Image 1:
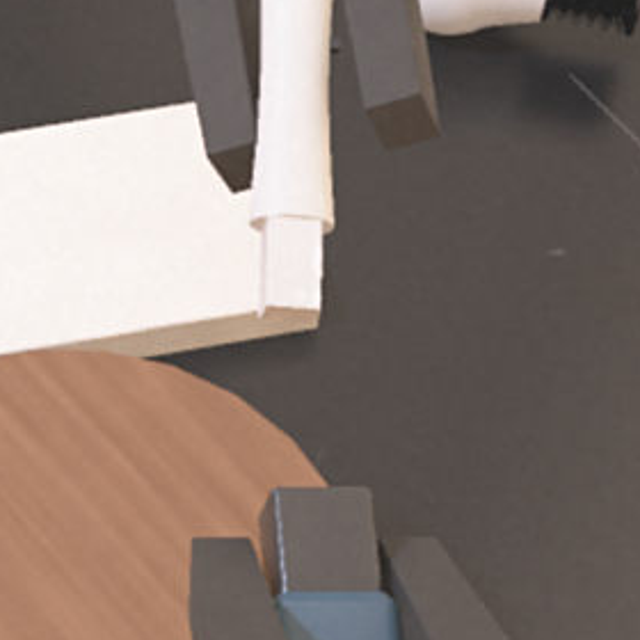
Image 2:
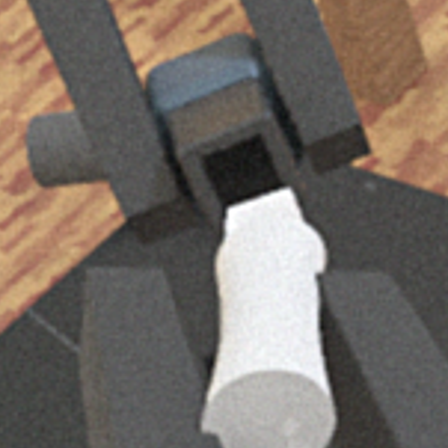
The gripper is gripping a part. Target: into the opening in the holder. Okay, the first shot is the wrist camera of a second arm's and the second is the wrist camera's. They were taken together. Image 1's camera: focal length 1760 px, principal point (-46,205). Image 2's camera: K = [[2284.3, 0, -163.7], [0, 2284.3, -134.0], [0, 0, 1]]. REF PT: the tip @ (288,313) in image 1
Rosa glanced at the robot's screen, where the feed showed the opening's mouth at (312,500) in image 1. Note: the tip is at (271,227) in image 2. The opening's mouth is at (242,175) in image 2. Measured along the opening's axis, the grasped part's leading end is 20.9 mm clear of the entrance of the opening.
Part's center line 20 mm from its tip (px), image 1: (292,147)
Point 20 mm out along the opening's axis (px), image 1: (296,330)
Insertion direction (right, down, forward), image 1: [0.00, 0.89, -0.46]
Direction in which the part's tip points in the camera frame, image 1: [-0.09, 0.94, -0.33]
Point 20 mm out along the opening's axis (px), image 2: (268,253)
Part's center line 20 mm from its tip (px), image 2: (269,295)
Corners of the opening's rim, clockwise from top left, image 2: (198,159), (260,134), (286,192), (224,217)
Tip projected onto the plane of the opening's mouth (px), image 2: (243,148)
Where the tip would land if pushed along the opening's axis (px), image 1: (305,492)
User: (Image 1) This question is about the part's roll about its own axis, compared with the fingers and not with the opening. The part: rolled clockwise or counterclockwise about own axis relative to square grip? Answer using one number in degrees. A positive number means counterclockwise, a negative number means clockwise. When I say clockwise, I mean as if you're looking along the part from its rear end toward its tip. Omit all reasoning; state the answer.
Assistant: 24
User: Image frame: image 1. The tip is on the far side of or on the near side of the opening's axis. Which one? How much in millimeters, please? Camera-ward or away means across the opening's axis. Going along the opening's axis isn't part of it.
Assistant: 2.9 mm to the near side
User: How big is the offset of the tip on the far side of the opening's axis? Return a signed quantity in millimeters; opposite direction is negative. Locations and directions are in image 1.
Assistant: -2.9
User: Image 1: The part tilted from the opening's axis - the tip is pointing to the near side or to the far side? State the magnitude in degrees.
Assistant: 7 degrees to the far side
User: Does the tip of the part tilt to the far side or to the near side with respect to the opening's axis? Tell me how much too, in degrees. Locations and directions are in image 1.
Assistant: 7 degrees to the far side
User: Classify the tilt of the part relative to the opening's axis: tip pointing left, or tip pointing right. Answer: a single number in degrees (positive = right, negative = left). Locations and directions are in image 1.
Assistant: -7
